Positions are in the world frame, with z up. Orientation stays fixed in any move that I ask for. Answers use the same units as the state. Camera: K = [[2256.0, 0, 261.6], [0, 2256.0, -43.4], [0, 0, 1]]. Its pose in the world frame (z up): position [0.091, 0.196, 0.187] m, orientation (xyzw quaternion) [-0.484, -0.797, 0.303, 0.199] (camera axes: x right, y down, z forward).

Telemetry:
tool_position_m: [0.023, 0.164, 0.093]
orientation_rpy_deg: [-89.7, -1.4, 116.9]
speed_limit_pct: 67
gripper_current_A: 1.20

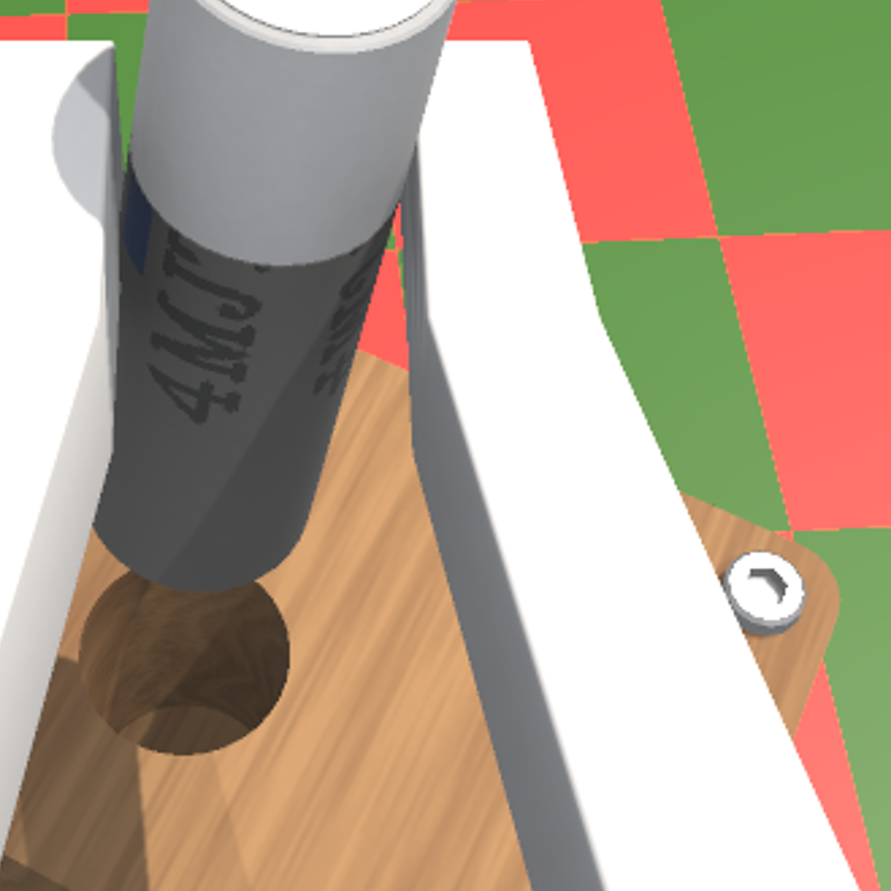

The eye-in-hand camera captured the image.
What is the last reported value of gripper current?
1.20 A
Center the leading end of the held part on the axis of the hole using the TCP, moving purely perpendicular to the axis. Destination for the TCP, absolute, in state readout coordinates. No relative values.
[0.021, 0.162, 0.093]
